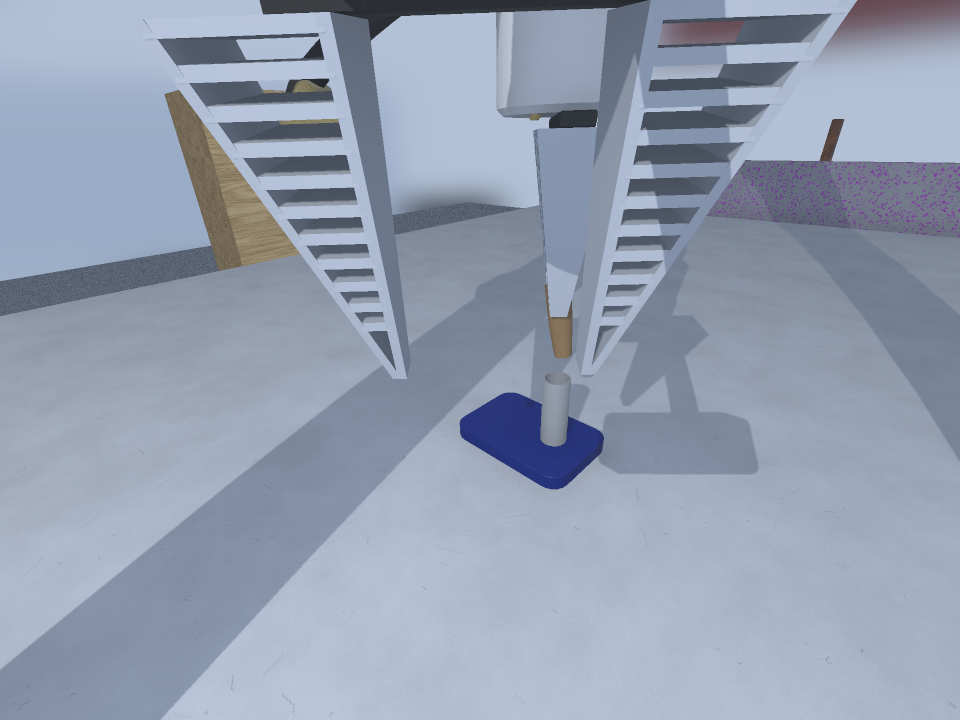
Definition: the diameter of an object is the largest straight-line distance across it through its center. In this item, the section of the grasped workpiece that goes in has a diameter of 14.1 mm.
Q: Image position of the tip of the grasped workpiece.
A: (562, 354)
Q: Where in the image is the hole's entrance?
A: (557, 378)
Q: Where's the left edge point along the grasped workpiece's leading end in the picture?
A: (553, 354)
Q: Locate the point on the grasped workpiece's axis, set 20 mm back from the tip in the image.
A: (560, 324)
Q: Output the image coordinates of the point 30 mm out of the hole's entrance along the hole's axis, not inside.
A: (560, 334)
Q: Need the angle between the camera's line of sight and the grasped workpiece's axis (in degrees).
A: 63°
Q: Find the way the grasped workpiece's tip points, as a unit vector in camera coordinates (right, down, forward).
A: [0.15, 0.88, 0.44]
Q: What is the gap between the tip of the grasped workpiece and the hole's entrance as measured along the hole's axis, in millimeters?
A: 15.0 mm
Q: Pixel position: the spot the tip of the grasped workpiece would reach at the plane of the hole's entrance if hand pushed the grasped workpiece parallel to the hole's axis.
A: (561, 375)
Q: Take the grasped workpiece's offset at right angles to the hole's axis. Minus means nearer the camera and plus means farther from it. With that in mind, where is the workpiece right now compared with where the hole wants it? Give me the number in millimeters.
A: +3.1 mm
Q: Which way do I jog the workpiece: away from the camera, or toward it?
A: toward
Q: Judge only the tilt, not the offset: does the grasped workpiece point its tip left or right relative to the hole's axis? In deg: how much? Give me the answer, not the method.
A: Right, 7°
